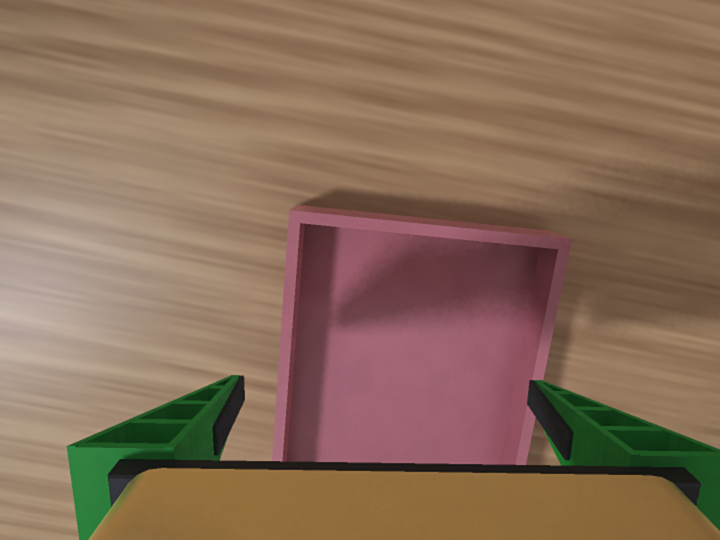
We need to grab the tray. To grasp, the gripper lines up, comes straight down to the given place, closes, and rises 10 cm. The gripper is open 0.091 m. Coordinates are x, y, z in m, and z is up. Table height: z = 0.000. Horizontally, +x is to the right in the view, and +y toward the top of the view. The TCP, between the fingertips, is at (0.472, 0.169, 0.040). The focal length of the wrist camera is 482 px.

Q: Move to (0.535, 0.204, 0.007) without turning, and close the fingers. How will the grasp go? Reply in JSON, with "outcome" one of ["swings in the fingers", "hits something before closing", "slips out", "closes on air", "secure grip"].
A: {"outcome": "secure grip"}

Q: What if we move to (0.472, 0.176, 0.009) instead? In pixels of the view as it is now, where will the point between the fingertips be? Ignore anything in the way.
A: (382, 332)

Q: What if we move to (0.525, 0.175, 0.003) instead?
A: (517, 331)

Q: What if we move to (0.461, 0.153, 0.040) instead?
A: (352, 432)

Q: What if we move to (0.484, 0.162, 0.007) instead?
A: (411, 366)

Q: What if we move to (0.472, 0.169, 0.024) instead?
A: (384, 366)

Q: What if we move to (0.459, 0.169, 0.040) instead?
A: (345, 389)

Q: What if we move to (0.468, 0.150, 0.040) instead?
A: (375, 441)
